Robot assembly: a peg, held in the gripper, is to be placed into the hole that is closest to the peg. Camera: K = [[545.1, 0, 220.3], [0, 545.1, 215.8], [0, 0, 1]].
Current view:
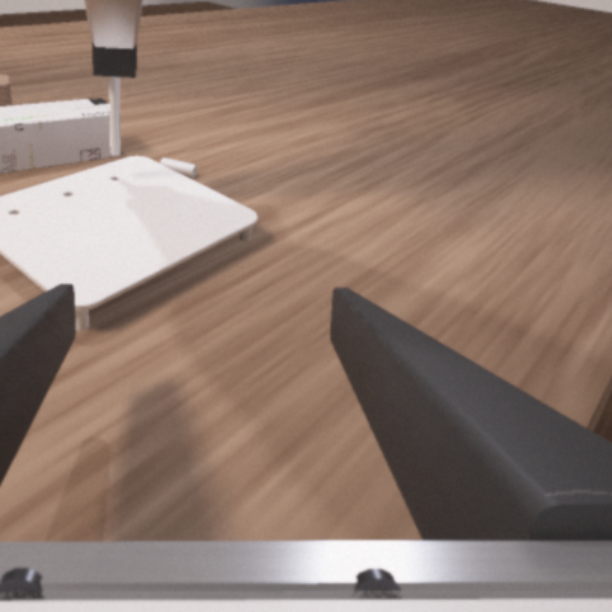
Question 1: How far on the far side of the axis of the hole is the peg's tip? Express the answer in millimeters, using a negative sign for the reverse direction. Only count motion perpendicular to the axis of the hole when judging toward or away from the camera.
0.0
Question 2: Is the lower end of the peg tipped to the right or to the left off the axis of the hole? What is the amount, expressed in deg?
0.0°
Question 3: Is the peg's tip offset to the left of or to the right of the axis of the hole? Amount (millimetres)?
right, 0.1 mm
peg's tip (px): (115, 153)
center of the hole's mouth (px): (115, 178)
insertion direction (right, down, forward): [-0.08, 0.87, 0.49]
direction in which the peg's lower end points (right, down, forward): [-0.08, 0.87, 0.49]
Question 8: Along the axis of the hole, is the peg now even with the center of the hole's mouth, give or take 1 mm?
no
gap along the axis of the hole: 13.1 mm
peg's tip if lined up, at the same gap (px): (115, 153)
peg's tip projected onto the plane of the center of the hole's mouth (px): (115, 178)
